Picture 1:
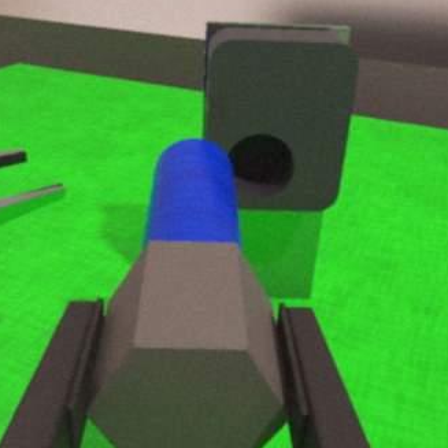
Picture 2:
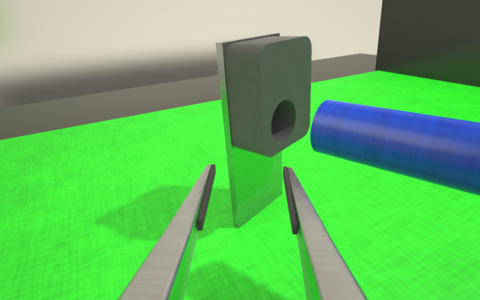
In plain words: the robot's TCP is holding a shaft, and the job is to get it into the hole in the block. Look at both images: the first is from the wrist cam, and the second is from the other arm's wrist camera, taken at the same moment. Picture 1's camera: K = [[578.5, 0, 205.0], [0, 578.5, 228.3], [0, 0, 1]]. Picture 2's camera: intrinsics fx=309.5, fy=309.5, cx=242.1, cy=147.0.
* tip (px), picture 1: (193, 175)
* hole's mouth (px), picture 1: (259, 167)
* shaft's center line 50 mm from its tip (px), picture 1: (192, 247)
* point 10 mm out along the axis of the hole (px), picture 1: (261, 176)
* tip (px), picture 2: (323, 126)
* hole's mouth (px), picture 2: (284, 121)
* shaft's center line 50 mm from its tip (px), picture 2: (428, 148)
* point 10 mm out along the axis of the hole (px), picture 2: (296, 124)
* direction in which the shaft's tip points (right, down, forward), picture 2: [-0.76, -0.24, 0.61]
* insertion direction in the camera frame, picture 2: [-0.76, -0.22, 0.62]
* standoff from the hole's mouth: 45.0 mm
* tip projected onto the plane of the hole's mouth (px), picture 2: (257, 113)
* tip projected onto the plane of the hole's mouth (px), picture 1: (194, 134)
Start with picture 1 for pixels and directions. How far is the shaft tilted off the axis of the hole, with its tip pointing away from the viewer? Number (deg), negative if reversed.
-1
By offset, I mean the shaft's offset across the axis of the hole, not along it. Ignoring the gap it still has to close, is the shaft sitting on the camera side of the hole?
Yes
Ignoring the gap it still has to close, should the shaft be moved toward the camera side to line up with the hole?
No
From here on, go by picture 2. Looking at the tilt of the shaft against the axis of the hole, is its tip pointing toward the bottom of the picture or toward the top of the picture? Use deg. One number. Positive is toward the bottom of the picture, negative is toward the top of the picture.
-1
